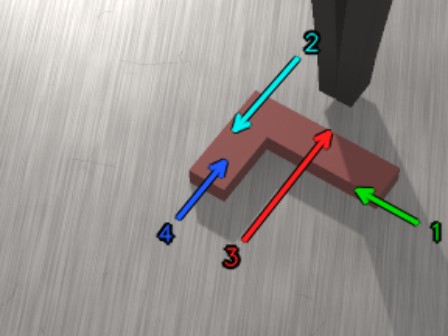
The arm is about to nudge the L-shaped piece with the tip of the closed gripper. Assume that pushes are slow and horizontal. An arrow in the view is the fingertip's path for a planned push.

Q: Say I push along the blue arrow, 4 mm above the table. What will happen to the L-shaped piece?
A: It slides, and turns clockwise by about 10° (seen from above).
